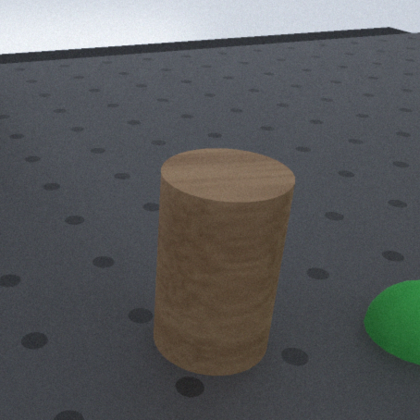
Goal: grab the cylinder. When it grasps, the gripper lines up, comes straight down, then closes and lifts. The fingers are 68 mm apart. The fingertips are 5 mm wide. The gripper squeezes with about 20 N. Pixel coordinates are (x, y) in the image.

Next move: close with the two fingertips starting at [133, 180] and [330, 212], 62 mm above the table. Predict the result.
It's held firmly, and lifts cleanly.
